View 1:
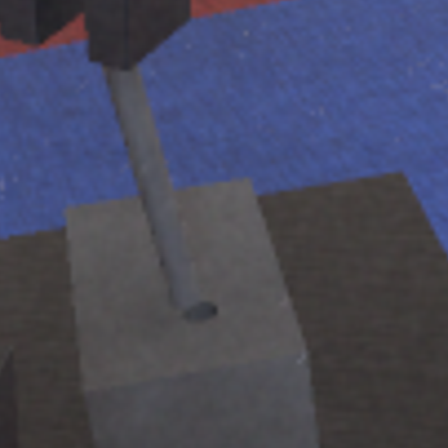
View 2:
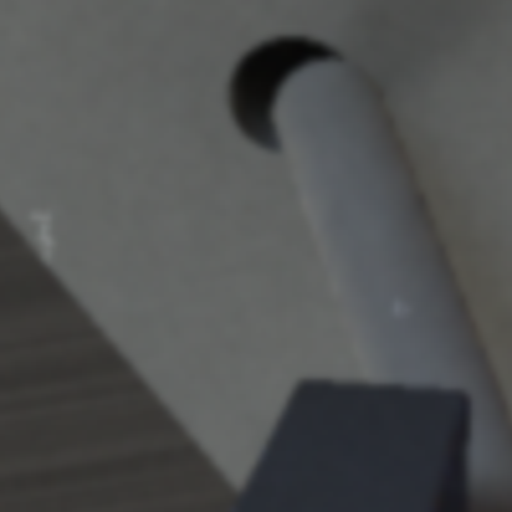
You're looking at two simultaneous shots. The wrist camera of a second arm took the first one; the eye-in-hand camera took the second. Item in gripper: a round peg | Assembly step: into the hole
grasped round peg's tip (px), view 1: [188, 300]
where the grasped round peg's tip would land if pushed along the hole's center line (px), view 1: [189, 310]
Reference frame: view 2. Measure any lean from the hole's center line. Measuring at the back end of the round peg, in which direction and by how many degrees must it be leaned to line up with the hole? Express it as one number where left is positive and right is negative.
+9°
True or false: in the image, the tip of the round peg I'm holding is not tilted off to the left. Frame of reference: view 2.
False
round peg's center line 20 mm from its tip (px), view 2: [400, 297]
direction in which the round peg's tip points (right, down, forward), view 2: [-0.26, -0.55, 0.80]
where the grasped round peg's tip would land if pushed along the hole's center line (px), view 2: [329, 95]
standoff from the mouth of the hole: 2 mm
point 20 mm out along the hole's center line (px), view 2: [294, 265]
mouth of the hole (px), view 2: [293, 96]
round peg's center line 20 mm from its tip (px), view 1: [157, 195]
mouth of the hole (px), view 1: [199, 311]
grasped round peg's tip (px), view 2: [329, 110]
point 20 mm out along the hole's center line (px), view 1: [182, 209]
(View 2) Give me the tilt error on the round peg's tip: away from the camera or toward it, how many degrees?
Toward the camera, 3°
